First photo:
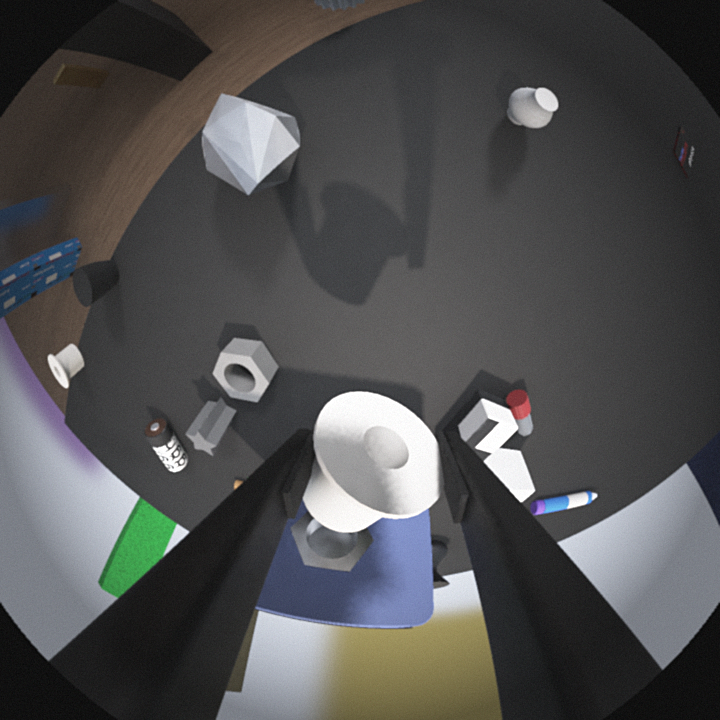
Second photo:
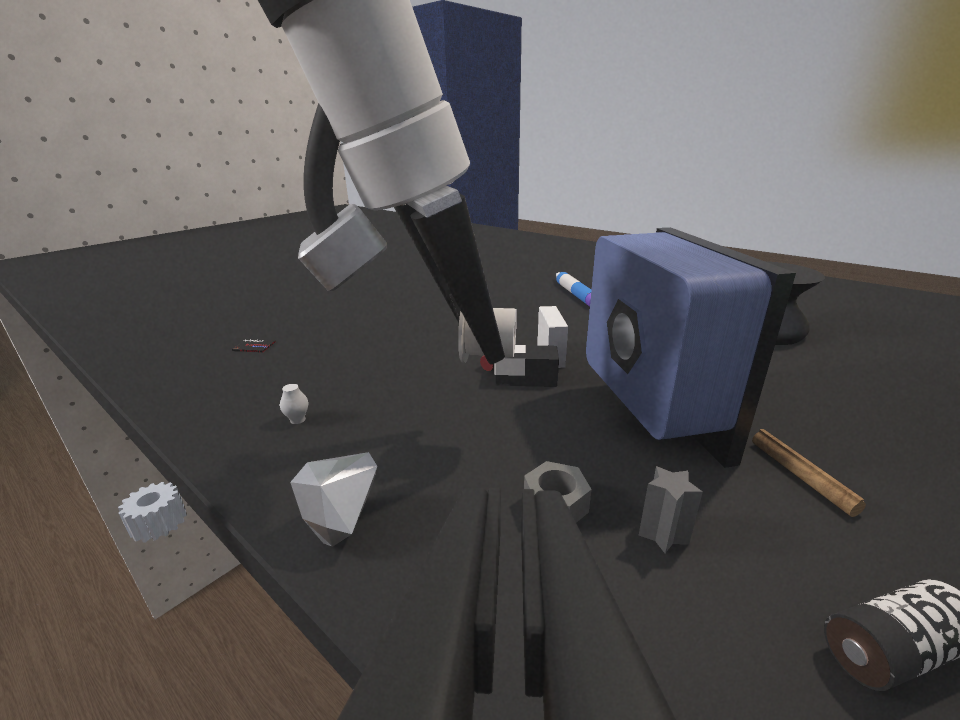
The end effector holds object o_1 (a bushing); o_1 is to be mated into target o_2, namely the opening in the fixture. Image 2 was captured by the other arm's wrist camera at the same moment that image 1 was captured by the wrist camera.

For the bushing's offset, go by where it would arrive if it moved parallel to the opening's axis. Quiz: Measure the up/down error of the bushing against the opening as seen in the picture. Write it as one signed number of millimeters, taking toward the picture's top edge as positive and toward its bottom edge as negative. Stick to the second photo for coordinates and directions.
+8.8 mm

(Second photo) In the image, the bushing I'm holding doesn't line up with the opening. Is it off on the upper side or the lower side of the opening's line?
upper

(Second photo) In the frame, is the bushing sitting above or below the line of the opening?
Above

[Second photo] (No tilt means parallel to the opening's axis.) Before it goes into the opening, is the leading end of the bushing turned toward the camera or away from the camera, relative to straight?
toward

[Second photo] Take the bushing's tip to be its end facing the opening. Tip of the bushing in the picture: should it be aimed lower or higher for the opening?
higher

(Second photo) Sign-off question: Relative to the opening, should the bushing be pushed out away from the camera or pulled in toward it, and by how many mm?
Out away from the camera, 1.1 mm

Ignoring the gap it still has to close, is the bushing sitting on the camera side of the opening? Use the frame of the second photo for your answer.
Yes

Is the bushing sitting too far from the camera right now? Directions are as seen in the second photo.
No
